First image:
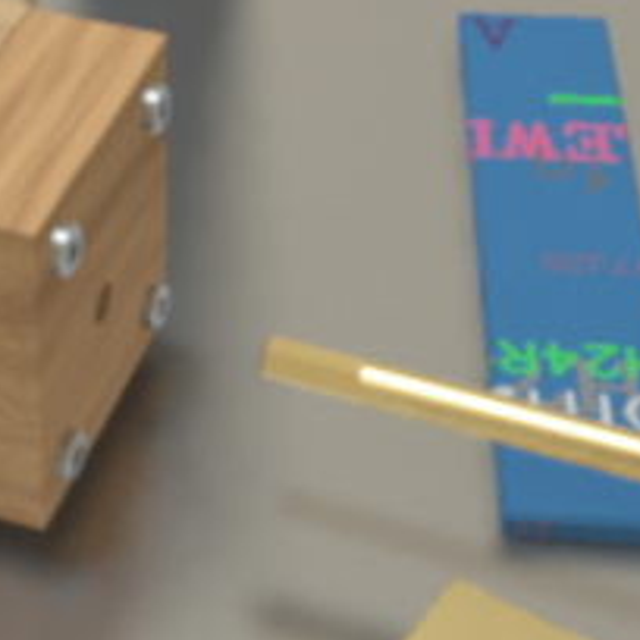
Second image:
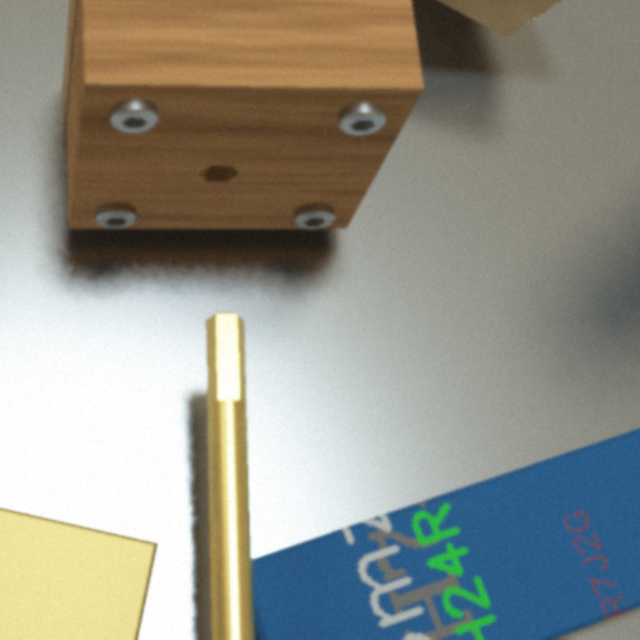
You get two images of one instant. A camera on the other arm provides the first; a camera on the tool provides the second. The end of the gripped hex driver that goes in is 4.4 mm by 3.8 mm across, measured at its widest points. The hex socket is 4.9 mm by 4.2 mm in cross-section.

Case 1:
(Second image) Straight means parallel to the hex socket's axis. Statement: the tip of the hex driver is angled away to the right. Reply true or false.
true

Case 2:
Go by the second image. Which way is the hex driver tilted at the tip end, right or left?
Right

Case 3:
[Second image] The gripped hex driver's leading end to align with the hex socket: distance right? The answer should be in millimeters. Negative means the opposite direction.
0

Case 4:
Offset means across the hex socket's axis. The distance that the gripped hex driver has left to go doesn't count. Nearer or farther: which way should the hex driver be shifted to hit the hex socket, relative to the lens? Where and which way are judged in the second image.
Nearer

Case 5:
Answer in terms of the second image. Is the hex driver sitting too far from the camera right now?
Yes
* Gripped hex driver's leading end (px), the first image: (266,355)
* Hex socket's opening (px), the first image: (103,303)
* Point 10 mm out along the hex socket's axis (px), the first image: (197,325)
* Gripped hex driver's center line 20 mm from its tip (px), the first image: (465,409)
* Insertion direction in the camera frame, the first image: [-0.92, -0.19, 0.34]
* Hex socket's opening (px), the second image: (219,173)
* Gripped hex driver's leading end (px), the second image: (224,318)
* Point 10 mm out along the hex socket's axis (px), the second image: (224,252)
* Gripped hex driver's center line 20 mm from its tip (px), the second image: (229,496)
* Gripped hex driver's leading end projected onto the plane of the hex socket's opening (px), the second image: (215,179)
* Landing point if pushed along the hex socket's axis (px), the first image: (102,316)
